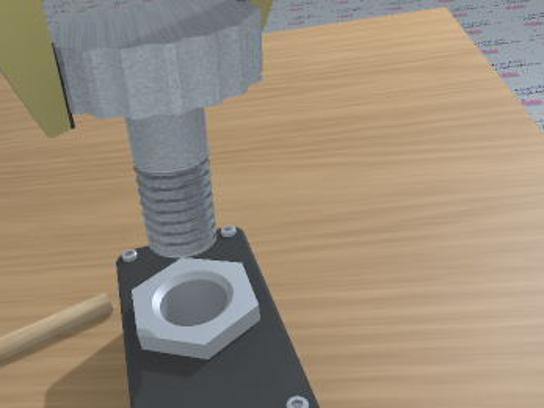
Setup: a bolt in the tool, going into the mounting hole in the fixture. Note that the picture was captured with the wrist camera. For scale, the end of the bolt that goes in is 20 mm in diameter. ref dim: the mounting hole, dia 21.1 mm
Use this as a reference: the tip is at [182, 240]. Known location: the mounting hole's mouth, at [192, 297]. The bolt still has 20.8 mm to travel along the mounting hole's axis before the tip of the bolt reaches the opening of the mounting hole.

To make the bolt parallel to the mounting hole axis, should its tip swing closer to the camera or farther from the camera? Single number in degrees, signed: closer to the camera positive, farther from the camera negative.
-3.5

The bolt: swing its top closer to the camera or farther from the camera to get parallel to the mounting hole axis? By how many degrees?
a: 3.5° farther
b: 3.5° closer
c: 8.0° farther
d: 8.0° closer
b

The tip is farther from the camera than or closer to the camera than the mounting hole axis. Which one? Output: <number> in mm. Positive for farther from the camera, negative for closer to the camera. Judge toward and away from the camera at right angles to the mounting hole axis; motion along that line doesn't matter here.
0.6
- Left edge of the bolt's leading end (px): [150, 245]
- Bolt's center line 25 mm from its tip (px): [170, 156]
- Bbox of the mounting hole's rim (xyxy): [158, 274, 226, 321]
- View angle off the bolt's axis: 58.9°
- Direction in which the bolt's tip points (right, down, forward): [0.11, 0.80, 0.59]
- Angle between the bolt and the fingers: 26.1°
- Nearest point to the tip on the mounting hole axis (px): [179, 242]
